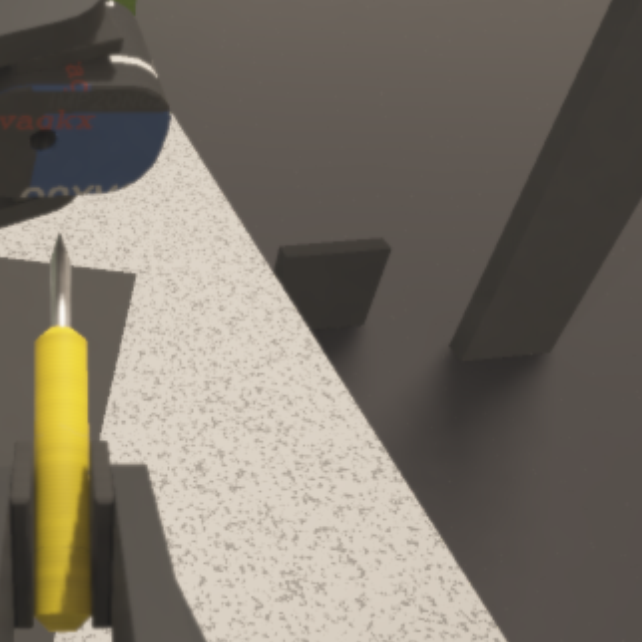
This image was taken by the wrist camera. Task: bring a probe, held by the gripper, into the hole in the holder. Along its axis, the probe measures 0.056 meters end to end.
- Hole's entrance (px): [43, 142]
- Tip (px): [59, 234]
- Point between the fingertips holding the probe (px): [61, 502]
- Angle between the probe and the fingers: 45°
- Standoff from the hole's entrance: 6.1 mm
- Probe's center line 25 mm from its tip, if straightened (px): [99, 381]
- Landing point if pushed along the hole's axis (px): [51, 202]
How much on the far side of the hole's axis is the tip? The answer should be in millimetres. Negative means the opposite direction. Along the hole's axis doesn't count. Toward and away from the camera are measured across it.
11.9
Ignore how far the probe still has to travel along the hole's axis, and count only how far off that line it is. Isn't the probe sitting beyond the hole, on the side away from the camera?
Yes
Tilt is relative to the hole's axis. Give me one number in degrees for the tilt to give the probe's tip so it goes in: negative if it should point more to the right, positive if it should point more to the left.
+13°
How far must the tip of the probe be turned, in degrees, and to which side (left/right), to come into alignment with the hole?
13 degrees, left
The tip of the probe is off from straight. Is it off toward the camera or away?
toward
